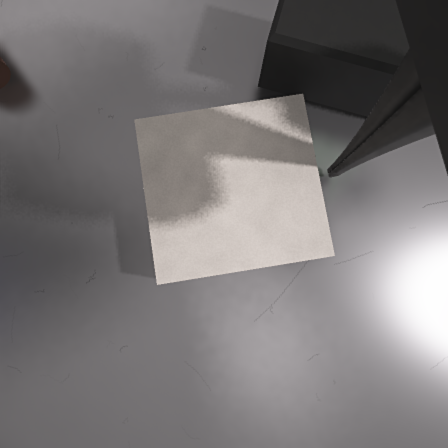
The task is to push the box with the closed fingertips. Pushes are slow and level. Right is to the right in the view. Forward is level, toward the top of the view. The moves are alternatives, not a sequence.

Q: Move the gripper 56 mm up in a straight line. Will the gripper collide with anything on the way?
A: No

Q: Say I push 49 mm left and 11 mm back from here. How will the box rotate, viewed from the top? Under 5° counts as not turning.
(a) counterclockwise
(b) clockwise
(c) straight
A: c

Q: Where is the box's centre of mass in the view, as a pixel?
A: (231, 191)

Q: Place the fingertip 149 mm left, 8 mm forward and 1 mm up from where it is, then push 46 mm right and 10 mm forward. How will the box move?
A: It slides, and turns clockwise by about 10° (seen from above).

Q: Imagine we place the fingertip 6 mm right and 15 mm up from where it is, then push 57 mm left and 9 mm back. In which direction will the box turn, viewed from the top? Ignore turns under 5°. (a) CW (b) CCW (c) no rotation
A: c

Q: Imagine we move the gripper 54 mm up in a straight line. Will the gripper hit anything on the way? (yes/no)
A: no

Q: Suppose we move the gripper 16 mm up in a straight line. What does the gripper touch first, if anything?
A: Nothing

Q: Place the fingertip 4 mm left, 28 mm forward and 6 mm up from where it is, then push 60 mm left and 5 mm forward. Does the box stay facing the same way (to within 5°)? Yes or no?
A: No

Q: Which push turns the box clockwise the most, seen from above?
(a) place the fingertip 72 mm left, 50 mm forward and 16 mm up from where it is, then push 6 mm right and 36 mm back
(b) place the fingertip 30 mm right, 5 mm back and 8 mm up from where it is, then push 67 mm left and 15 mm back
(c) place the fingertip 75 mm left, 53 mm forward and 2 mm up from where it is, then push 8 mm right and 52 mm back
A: (b)

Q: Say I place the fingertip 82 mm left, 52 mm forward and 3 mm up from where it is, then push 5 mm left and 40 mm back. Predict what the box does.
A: It slides, and turns counterclockwise by about 10° (seen from above).
